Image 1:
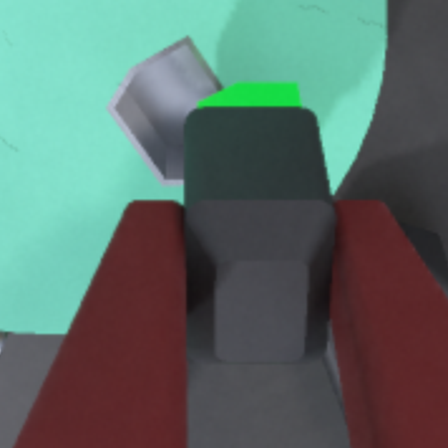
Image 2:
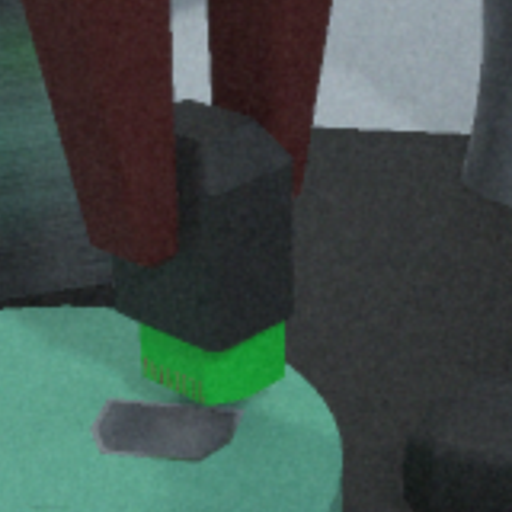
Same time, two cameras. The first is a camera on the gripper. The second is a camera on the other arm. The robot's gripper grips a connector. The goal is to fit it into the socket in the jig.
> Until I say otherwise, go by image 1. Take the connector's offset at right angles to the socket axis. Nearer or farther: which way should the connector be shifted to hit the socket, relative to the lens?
Nearer
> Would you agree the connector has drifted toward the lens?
No
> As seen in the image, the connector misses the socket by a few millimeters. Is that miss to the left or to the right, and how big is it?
To the right, 9.3 mm
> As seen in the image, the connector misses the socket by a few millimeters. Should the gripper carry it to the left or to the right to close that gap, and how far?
To the left, 9.3 mm
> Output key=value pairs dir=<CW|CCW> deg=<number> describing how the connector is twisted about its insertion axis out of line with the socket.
dir=CW deg=32
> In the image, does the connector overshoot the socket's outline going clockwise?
Yes.
